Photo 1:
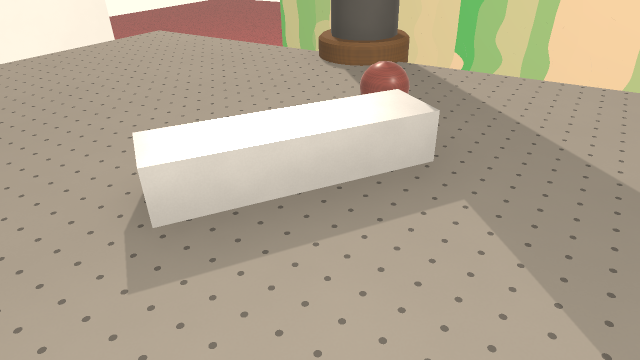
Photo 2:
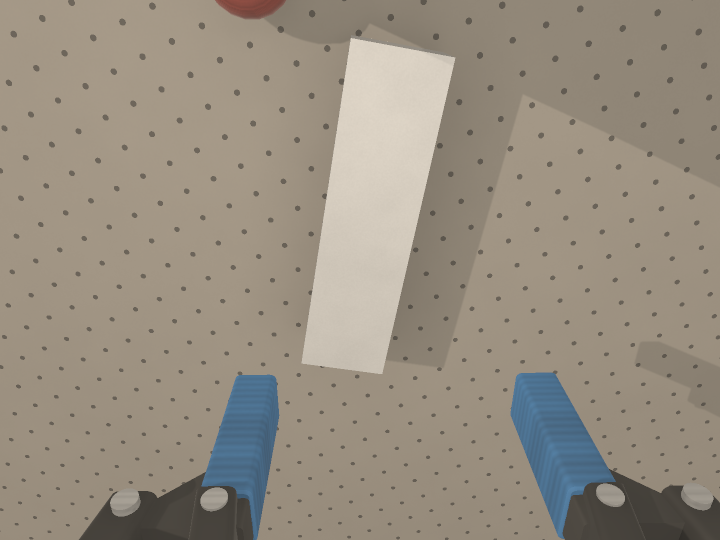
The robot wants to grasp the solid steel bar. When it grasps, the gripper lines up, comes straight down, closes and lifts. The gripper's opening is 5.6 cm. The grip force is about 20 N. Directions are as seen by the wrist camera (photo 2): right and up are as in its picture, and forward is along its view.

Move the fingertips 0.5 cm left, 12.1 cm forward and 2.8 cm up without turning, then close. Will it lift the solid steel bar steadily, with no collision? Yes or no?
No
